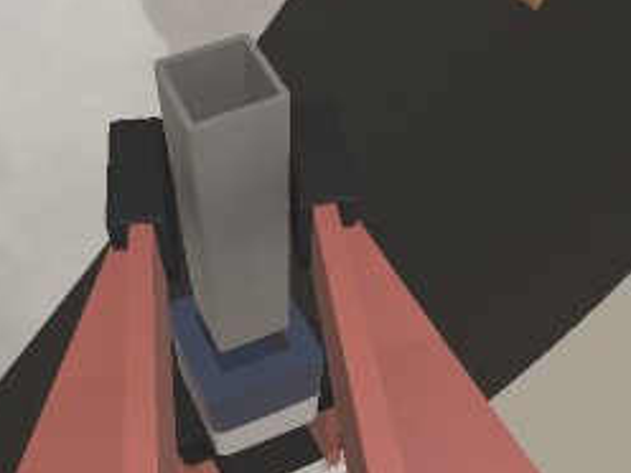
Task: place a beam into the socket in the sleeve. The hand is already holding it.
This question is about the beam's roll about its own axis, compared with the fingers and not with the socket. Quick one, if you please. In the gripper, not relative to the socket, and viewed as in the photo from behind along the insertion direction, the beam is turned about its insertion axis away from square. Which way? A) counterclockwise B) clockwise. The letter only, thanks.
A
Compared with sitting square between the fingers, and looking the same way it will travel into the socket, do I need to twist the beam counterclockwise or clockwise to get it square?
clockwise
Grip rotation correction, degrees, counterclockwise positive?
-18°
